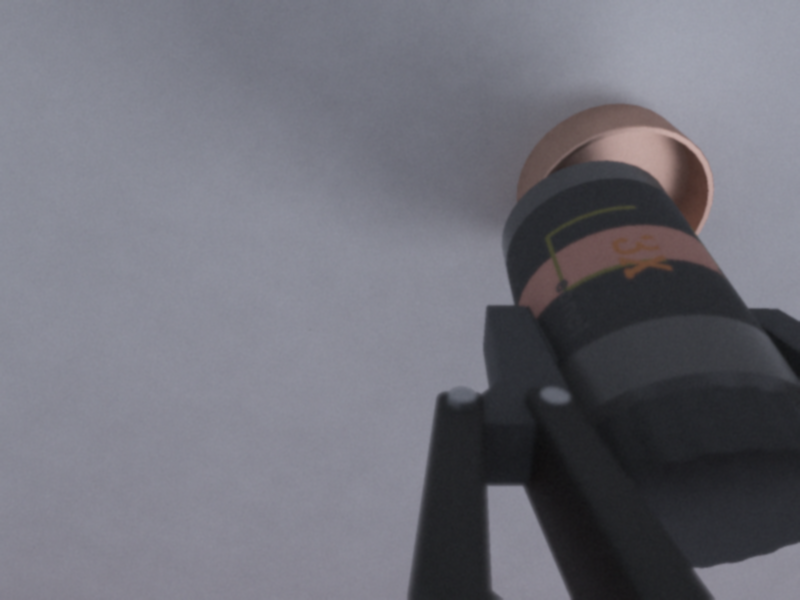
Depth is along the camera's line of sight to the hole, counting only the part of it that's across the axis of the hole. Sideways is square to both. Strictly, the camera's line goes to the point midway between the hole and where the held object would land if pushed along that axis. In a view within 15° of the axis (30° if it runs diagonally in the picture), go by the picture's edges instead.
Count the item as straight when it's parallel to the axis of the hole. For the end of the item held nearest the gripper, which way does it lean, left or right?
left

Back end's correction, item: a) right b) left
a

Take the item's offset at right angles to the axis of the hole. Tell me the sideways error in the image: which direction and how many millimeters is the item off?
Left, 11.4 mm

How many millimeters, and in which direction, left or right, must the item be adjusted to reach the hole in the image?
11.4 mm, right

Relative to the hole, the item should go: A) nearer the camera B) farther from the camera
B

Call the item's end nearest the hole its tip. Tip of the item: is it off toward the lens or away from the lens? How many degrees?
Toward the lens, 5°

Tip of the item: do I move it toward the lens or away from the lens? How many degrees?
Away from the lens, 5°

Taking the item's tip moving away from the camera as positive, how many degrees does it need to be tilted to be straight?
5°
